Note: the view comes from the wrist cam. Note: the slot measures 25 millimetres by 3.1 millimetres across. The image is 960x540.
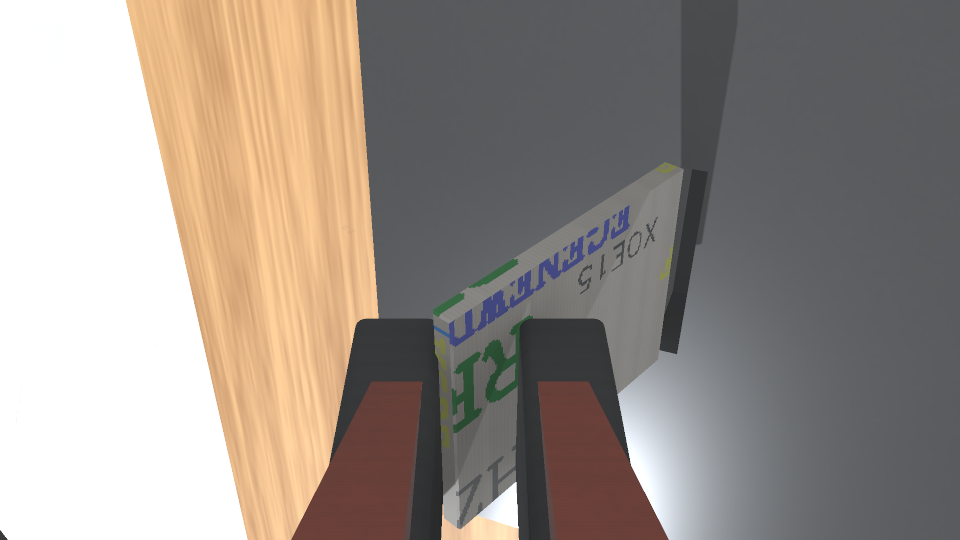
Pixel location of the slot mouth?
(677,266)
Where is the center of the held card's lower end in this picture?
(662,266)
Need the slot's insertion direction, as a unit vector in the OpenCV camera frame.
[0.36, -0.53, 0.77]
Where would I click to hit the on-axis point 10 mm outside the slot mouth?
(659,316)
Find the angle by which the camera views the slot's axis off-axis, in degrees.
34°
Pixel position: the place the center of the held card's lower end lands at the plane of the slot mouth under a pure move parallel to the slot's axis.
(676,229)
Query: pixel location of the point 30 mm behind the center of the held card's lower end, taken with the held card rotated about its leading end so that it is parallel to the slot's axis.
(583,466)
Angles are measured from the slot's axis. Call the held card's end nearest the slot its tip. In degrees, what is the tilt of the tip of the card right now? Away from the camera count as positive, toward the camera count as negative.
-5°
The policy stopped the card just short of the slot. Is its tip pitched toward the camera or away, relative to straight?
Its tip is pitched toward the camera.
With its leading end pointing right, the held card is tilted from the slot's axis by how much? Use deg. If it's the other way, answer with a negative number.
21
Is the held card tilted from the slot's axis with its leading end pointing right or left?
Right
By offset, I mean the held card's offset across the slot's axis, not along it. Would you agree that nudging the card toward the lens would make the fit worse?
Yes
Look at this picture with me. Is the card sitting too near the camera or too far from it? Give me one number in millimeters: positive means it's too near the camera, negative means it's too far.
+4.6 mm
